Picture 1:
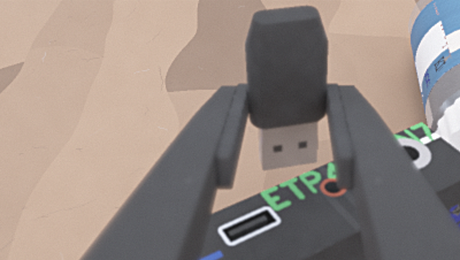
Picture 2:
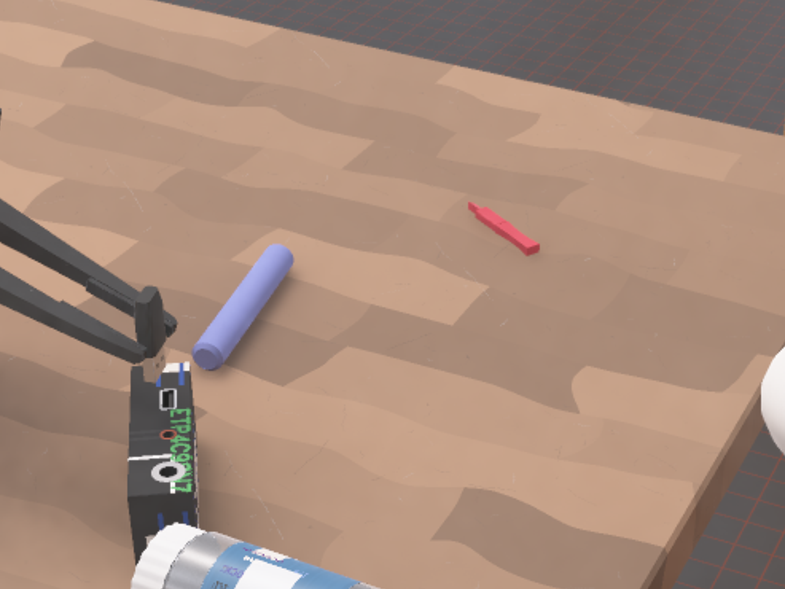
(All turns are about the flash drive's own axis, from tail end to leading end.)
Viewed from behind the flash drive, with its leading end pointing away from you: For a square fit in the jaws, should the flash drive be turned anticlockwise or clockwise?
Clockwise
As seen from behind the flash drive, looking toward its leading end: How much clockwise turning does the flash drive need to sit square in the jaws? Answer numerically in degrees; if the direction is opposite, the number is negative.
+13
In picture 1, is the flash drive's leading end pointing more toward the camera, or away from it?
Away
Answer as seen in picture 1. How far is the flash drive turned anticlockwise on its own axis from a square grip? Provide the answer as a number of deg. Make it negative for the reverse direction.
+13
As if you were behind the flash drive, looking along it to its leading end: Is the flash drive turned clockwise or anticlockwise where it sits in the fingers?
Anticlockwise
